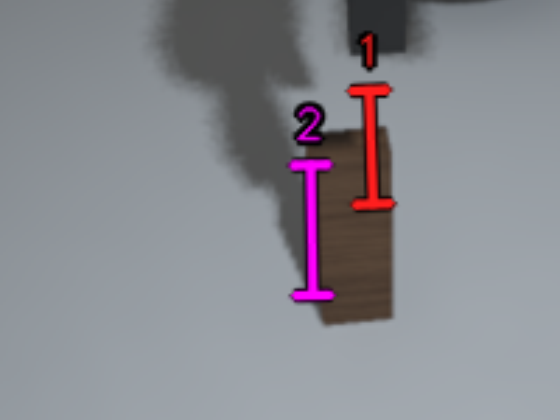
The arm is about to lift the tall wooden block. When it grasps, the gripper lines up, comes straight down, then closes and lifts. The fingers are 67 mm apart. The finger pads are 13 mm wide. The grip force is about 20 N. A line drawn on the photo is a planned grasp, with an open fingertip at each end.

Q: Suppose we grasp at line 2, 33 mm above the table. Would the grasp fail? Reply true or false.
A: false
